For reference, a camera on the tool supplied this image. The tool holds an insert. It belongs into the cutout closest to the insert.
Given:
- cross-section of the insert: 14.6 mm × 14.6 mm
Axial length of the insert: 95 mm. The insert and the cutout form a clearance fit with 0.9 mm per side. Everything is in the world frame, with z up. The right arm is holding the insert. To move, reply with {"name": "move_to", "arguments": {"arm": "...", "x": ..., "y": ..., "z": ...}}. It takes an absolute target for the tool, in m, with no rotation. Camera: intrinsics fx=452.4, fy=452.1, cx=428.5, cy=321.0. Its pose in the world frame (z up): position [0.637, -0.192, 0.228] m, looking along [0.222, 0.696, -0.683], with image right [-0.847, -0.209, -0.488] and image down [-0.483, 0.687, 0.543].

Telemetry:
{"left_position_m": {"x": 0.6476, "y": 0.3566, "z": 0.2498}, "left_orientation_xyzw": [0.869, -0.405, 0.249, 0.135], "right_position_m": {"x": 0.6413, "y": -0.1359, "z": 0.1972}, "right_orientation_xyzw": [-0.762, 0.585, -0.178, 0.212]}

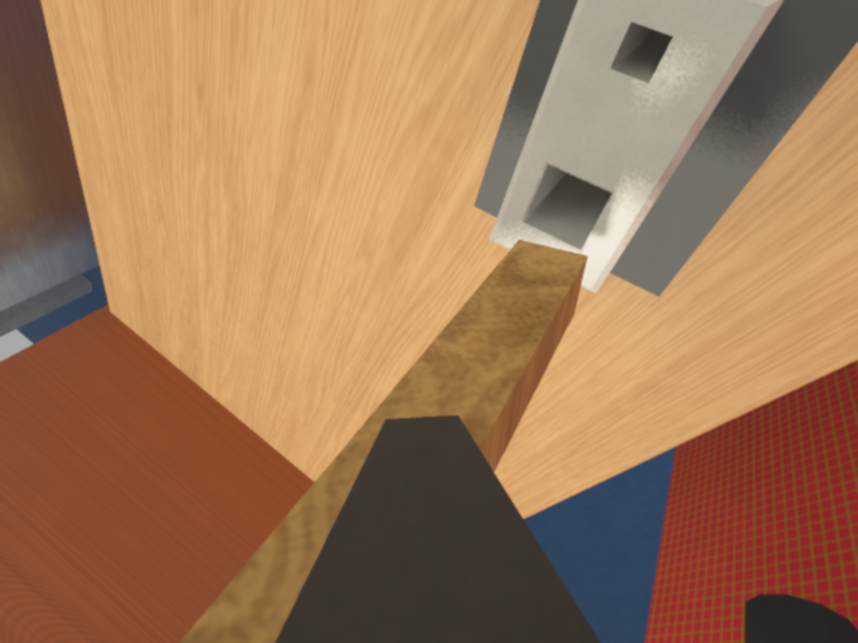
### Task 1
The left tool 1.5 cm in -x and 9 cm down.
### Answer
{"name": "move_to", "arguments": {"arm": "left", "x": 0.6326, "y": 0.3566, "z": 0.1598}}
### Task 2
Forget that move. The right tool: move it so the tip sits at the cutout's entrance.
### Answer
{"name": "move_to", "arguments": {"arm": "right", "x": 0.6464, "y": -0.1405, "z": 0.1752}}
